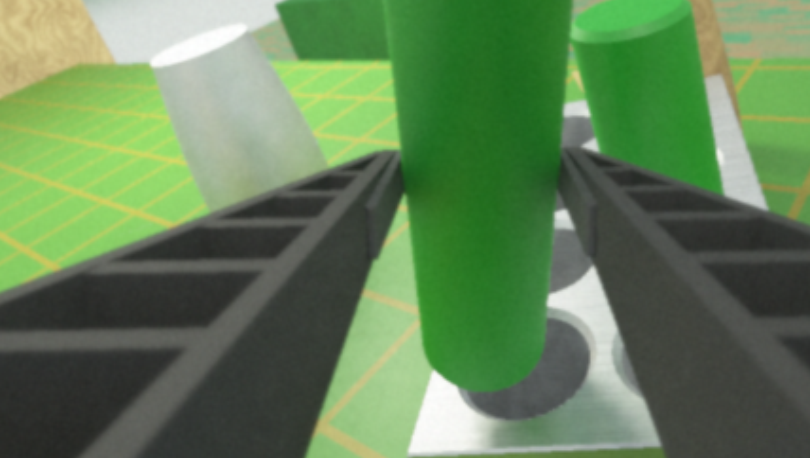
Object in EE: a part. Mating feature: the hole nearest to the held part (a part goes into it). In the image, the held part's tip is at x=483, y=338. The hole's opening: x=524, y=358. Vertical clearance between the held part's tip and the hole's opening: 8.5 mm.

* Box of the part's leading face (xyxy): [430, 294, 536, 388]
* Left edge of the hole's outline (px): x=463, y=384
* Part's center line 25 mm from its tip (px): x=482, y=274
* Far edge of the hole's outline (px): x=508, y=318
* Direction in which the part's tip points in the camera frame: [0.00, 0.79, 0.61]
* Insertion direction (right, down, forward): [0.28, 0.87, 0.40]
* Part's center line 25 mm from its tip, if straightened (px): x=452, y=260
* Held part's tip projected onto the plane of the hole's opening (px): x=492, y=363

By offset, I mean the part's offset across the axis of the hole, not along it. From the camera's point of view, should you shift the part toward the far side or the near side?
The near side

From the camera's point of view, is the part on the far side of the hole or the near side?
The far side

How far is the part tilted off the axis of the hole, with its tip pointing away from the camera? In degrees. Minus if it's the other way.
17.4

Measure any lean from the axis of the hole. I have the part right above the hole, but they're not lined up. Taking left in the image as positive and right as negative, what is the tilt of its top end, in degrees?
-12.1°

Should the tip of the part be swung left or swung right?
It should be swung right.
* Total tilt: 21.1°
